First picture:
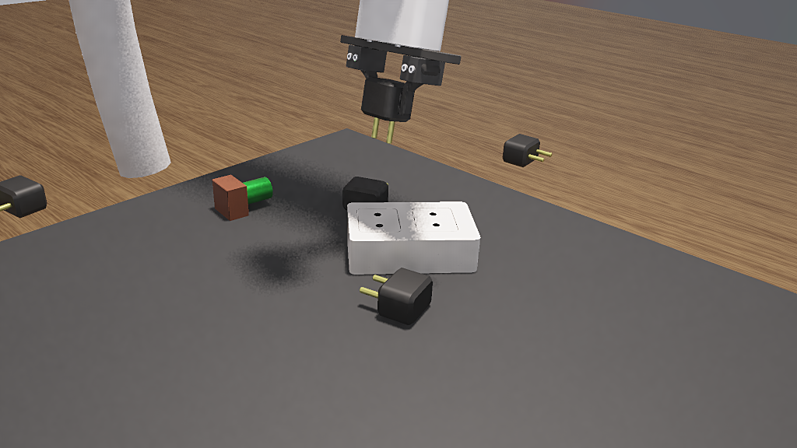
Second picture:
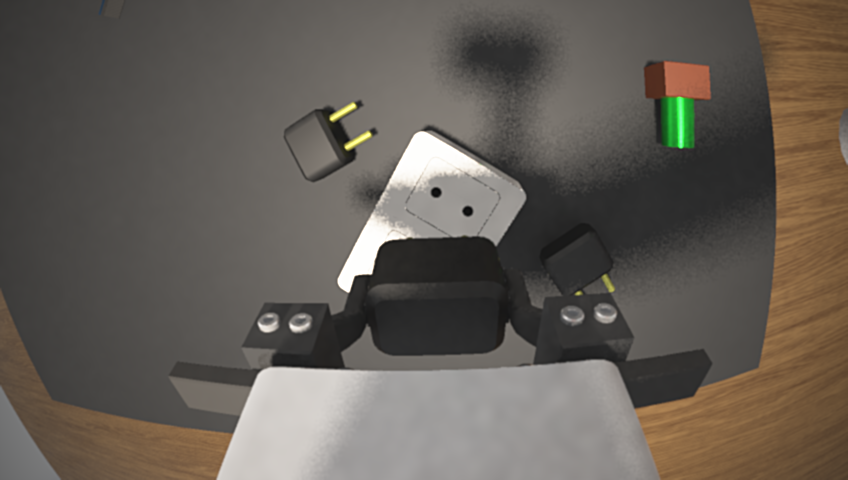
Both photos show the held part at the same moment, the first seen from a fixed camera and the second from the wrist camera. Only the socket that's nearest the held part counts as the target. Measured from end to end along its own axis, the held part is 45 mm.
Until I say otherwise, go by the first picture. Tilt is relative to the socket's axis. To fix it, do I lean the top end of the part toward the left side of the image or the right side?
Left side
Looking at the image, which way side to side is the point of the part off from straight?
Left
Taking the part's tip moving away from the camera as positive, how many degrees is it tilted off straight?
-13°
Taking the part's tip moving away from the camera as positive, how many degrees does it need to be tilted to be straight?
13°
